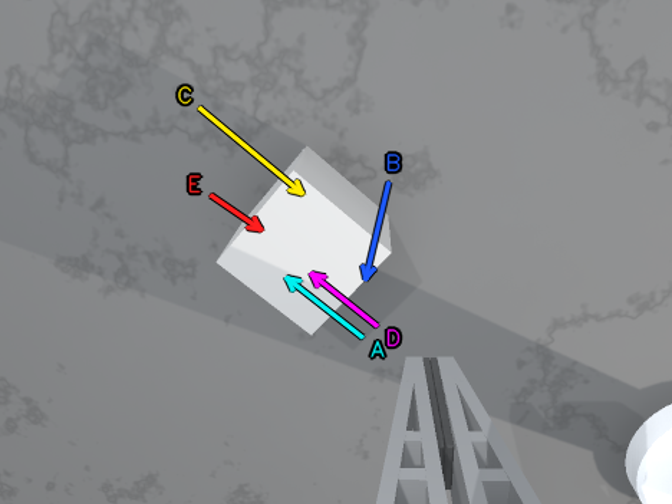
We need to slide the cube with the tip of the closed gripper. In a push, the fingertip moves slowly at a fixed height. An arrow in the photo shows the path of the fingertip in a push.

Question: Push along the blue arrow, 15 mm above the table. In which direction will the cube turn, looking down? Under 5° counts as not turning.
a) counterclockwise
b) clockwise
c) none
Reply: b
